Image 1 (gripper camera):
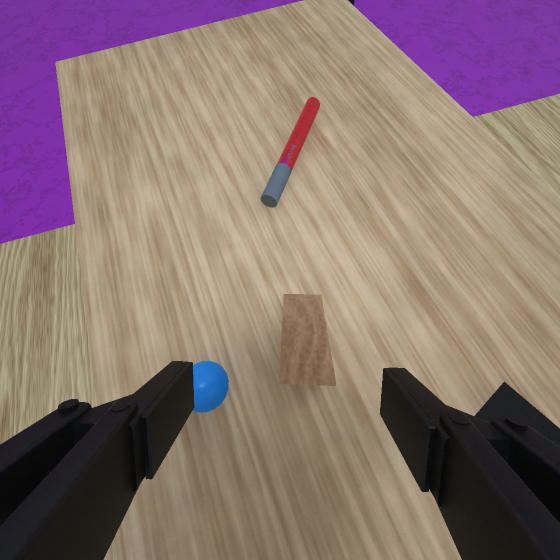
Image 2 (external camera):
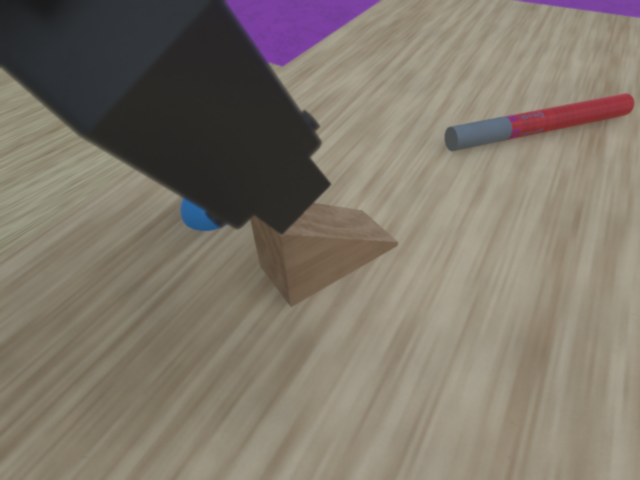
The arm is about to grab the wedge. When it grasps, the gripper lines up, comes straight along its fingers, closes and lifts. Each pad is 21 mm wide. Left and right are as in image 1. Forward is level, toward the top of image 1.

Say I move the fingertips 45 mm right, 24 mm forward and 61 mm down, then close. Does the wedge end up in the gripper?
No.

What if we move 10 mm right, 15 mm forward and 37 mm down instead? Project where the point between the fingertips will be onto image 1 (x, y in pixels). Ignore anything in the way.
(304, 358)

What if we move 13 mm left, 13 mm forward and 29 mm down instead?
(262, 359)
